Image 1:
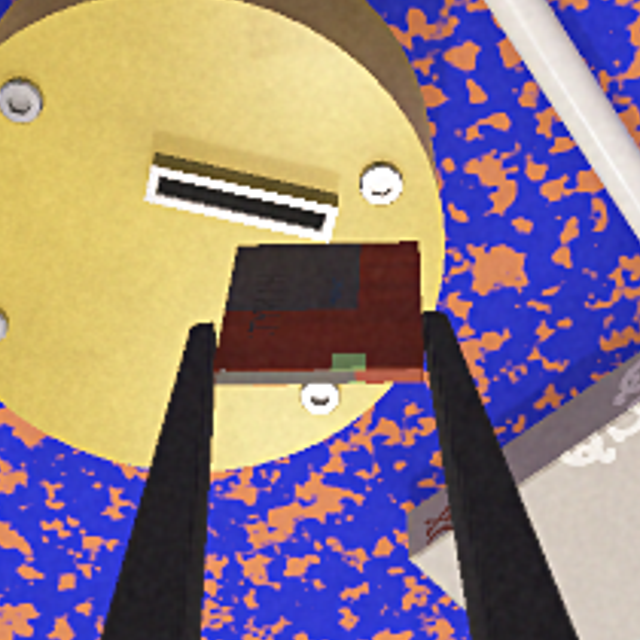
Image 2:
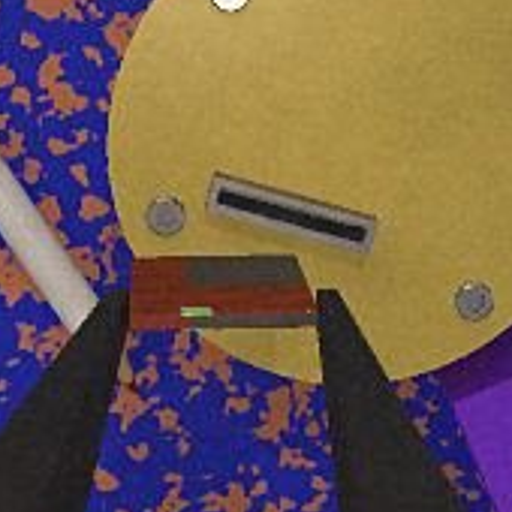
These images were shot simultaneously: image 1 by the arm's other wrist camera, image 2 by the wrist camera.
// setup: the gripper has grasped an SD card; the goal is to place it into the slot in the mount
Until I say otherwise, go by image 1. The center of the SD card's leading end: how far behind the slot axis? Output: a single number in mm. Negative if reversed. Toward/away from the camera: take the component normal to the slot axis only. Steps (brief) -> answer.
Image 1: leading end at [328, 249], slot at [241, 204]
Image 2: leading end at [213, 262], slot at [292, 216]
Let g be the gap along the axis, d the offset away from image 1's camera, and s the offset to the right in image 1
s ≈ 12.4 mm
In image 1 it looks 4.3 mm out along the axis: 0.42 g + 0.91 d - 0.06 s = 4.3
In image 2 it looks 3.4 mm out along the axis: 0.22 g - 0.9 d - 0.38 s = 3.4
Solving: g = 20.6 mm, d = -4.0 mm
Answer: -4.0

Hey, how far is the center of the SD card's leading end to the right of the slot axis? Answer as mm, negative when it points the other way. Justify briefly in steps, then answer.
Leading end at [328, 249], slot at [241, 204]
Gap along the axis ≈ 20.6 mm
Pushed straight in, it lands at [328, 186]
Its miss has a component of 85.8 px to the right
Scale that way ≈ 6.91 px/mm
Offset = 85.8 / 6.91 = 12.4 mm
Answer: 12.4

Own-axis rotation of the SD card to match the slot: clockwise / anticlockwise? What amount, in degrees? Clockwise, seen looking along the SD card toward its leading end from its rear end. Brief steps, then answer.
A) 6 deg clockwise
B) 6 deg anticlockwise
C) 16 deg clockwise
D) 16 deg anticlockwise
Across its leading end, its midline runs from [238, 251] to [419, 247]
Matched to the slot, that would run from [239, 228] to [416, 270]
So it's rolled about 16° anticlockwise
Answer: C

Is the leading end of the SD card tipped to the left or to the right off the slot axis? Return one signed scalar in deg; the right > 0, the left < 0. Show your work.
Leading end at [328, 249]
30 mm back along its center line: [318, 368]
If it were straight, that would be at [327, 365]
The difference has a component of 8.6 px to the left
At about 8.73 px/mm, that's 8.6 / 8.73 = 1.0 mm
Its rear end leans asin(1.0 / 30) = 2° that way, so its leading end points to the right
Answer: 2

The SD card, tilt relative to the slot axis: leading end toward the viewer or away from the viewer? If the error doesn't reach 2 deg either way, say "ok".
ok
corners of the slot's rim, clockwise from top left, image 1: [160, 177], [325, 215], [321, 230], [156, 193]
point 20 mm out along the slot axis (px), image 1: [233, 266]
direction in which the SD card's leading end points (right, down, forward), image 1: [0.04, -0.51, 0.86]
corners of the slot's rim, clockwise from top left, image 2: [221, 188], [367, 229], [362, 244], [216, 203]
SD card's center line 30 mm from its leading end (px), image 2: [223, 317]
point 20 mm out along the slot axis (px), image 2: [300, 245]
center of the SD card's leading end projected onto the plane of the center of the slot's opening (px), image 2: [212, 231]
